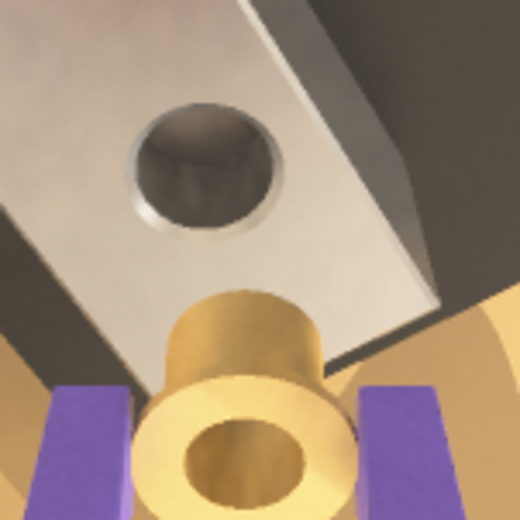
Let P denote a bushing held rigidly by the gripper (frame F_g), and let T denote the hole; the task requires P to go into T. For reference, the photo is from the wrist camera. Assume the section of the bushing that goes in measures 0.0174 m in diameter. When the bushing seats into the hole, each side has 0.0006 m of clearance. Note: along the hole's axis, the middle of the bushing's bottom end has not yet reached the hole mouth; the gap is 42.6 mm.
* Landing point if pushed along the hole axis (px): (231, 167)
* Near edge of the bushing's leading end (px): (241, 290)
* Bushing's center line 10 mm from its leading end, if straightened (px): (248, 407)
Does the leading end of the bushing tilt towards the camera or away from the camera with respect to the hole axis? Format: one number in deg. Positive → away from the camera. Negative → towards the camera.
-3
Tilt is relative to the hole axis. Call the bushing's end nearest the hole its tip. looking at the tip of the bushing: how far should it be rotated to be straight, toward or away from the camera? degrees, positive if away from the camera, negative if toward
+3°
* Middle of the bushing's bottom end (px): (244, 353)
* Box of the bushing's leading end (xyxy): [166, 290, 321, 412]
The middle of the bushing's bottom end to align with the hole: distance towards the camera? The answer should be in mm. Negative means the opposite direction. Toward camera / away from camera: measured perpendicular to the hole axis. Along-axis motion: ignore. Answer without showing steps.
-1
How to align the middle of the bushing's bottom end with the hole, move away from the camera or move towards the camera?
Away
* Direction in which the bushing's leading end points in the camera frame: [0.00, -0.60, 0.80]
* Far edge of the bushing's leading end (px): (247, 412)
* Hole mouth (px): (204, 175)
